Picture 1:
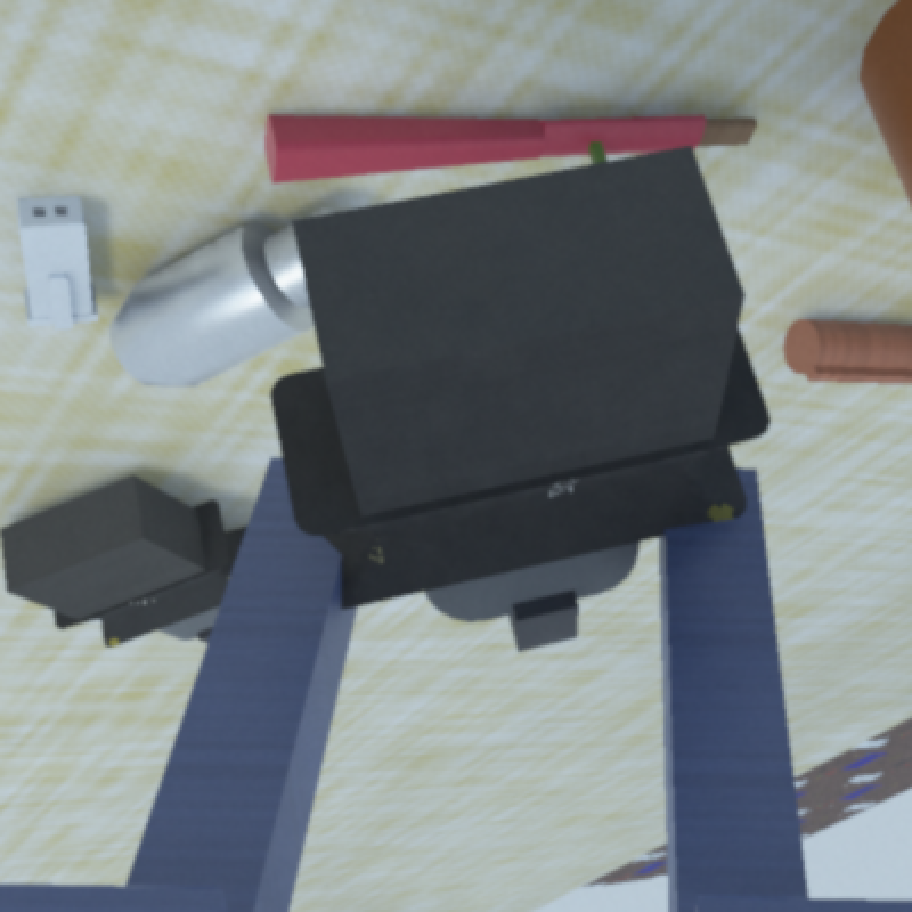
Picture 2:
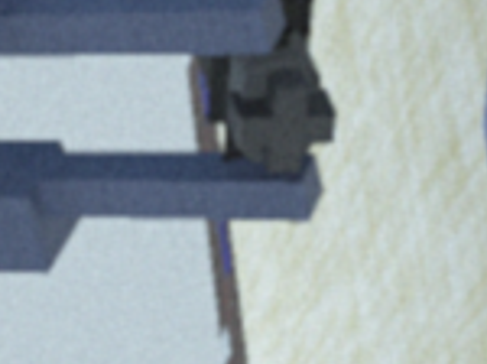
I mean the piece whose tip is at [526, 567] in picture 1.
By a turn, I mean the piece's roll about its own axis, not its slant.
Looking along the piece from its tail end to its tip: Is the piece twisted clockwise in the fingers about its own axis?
No

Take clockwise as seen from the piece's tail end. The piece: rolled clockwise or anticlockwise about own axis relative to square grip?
Anticlockwise

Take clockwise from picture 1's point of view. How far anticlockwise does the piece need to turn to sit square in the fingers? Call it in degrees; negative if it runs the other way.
-16

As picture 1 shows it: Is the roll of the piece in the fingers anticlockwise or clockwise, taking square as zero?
Anticlockwise
